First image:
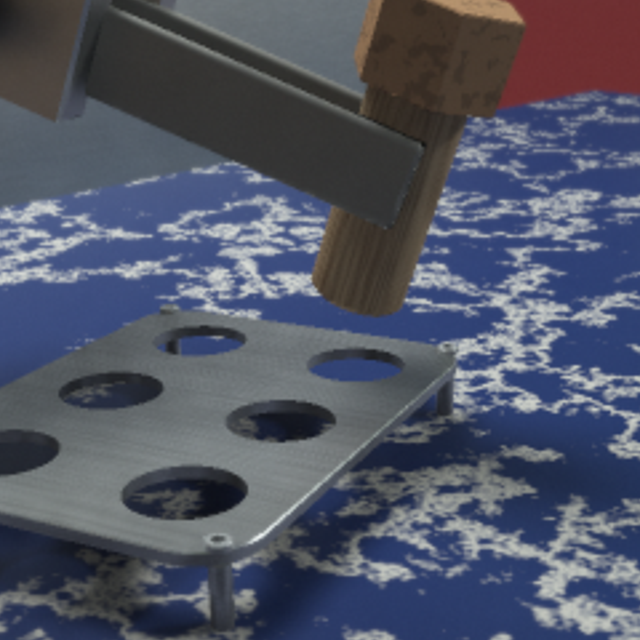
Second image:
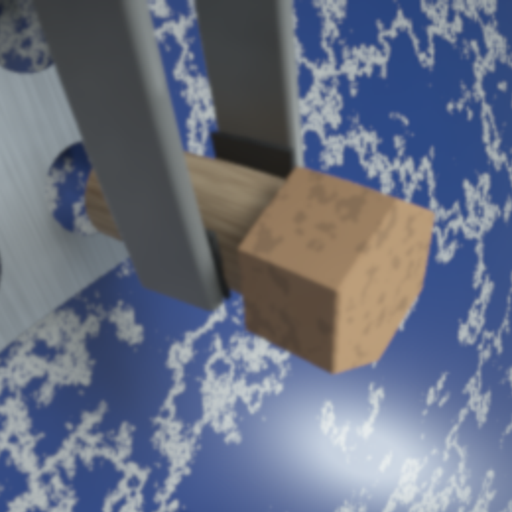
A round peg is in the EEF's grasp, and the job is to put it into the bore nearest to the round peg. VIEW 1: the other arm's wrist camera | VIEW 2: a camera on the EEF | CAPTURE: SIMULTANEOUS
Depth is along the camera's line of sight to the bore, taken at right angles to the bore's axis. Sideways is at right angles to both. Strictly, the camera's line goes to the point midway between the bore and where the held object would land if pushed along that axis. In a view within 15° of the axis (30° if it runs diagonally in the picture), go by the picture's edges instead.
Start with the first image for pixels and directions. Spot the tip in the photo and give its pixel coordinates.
(355, 295)
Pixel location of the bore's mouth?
(355, 364)
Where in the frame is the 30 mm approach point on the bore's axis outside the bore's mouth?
(356, 255)
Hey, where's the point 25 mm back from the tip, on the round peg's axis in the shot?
(383, 207)
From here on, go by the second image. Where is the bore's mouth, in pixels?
(89, 187)
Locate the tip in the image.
(122, 186)
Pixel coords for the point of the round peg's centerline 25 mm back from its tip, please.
(190, 210)
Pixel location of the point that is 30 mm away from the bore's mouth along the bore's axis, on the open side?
(149, 178)
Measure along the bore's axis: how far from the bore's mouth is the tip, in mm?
20 mm
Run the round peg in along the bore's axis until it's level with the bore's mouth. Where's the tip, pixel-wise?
(84, 192)
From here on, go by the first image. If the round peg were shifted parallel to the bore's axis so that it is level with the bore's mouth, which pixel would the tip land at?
(354, 366)
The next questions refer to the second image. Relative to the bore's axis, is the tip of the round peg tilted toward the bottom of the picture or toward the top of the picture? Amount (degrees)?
Up, 17°
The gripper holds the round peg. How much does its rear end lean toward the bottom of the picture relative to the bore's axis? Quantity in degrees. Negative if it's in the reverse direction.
17
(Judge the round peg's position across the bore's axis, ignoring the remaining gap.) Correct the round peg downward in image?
No
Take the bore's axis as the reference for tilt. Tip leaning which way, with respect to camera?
Toward the camera.
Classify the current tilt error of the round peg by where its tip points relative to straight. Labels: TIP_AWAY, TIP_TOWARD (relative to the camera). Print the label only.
TIP_TOWARD
